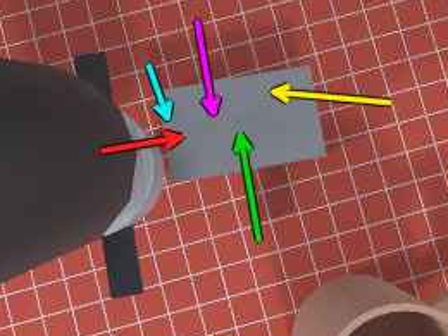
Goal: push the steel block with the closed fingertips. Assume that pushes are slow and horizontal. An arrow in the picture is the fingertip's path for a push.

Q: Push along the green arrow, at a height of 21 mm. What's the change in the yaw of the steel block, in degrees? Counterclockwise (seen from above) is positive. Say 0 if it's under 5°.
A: 0

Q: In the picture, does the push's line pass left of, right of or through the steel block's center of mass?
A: Through it

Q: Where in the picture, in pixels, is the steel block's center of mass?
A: [240, 126]

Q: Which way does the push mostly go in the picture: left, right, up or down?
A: up

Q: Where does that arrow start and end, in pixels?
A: From [259, 240] to [240, 135]
